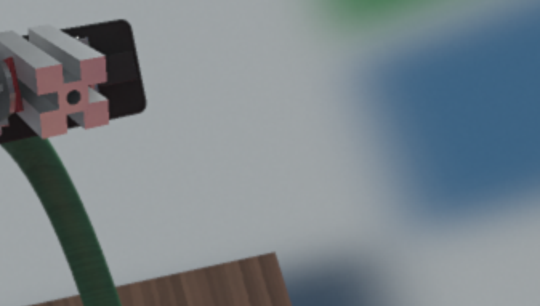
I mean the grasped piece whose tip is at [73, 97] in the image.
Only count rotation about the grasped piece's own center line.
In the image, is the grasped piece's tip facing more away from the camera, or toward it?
toward
